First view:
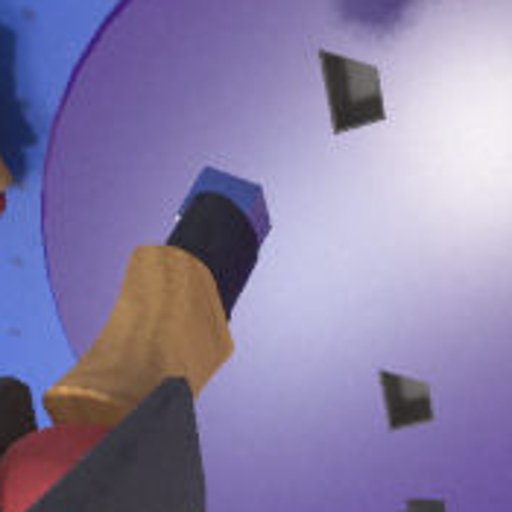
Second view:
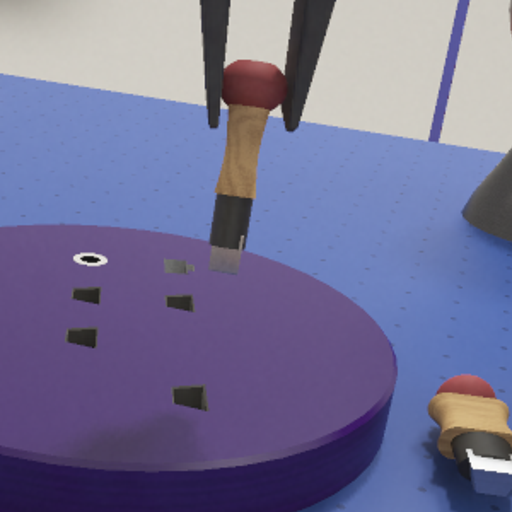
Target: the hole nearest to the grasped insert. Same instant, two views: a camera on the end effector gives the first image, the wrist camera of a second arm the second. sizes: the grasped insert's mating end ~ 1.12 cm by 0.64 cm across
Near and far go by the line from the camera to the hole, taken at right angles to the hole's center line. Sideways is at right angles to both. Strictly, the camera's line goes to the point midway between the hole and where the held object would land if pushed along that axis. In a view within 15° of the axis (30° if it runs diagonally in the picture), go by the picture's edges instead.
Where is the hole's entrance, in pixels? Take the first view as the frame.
[353, 93]

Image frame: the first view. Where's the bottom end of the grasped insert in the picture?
[241, 201]

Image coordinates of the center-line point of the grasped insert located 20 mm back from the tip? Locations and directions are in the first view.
[170, 331]

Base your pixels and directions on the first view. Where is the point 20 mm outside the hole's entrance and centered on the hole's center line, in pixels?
[305, 157]

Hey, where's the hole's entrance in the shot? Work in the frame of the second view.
[189, 396]

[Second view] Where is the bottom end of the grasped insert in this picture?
[222, 271]

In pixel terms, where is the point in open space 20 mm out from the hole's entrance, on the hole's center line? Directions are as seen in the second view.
[199, 316]

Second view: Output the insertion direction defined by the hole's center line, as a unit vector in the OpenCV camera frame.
[-0.08, 0.90, 0.43]

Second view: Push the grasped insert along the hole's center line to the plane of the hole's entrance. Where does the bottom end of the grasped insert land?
[206, 396]

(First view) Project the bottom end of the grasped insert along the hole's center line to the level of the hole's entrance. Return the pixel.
[328, 94]

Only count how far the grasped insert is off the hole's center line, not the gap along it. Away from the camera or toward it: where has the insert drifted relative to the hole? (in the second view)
Away from it

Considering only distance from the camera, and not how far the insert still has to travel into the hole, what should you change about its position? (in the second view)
Move it closer to the camera

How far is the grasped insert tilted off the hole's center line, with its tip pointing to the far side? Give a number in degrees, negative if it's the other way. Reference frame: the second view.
-15

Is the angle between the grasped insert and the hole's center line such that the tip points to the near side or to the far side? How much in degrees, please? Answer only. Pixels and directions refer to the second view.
15 degrees to the near side
